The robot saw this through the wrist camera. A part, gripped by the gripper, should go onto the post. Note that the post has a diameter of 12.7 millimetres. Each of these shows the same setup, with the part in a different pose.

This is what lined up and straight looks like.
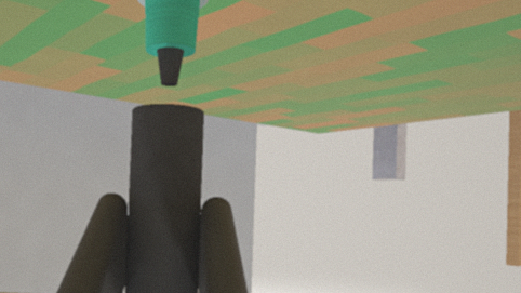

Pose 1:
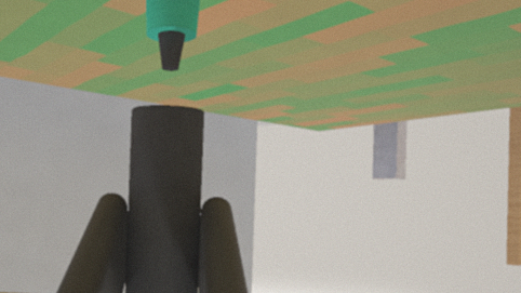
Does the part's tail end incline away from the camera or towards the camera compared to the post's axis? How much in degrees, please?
2.8° away

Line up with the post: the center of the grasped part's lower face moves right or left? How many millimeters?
0.2 mm right

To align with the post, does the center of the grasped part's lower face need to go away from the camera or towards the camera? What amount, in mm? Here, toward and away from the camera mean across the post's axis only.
0.1 mm away

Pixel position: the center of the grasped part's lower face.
(167, 110)

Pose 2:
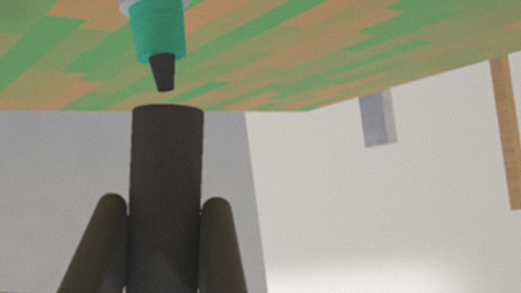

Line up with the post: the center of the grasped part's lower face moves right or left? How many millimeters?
0.1 mm right

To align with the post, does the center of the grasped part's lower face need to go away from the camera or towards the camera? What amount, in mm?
0.0 mm

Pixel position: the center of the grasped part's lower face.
(168, 110)

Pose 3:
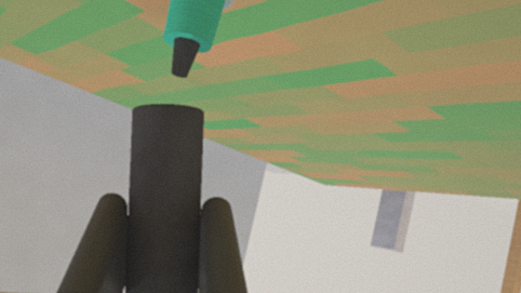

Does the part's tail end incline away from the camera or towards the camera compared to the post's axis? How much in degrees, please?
2.4° away

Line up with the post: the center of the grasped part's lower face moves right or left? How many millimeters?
0.5 mm right

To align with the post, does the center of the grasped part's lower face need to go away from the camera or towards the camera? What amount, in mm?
0.1 mm away

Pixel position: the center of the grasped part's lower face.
(168, 110)

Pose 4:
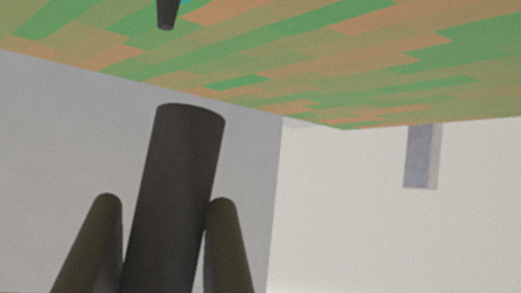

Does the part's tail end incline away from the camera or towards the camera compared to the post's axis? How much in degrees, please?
5.8° towards

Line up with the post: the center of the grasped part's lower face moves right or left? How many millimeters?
8.2 mm left

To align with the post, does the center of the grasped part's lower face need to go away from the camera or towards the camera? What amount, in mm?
1.7 mm away

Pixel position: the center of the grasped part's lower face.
(191, 114)

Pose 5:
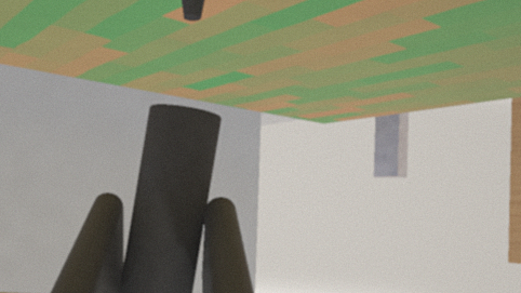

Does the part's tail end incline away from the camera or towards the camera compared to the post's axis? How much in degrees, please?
1.8° away

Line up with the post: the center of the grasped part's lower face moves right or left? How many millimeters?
0.7 mm right

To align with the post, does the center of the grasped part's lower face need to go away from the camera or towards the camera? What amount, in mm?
6.7 mm towards

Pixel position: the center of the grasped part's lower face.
(185, 111)

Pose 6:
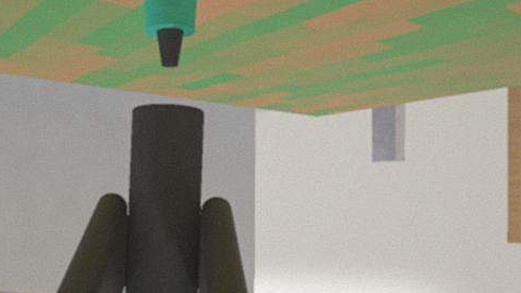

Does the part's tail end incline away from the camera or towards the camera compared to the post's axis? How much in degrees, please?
1.2° towards

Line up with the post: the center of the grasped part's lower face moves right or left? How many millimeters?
0.3 mm right

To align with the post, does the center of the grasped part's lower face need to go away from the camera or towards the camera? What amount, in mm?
0.0 mm

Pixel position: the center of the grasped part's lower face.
(168, 110)

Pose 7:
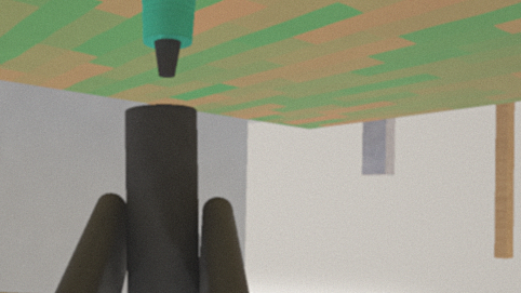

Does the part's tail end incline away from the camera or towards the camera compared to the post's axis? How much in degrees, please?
0.4° away

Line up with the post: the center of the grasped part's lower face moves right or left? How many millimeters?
1.2 mm right

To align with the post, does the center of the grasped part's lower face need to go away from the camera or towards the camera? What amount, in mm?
1.1 mm away

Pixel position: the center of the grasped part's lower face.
(160, 110)
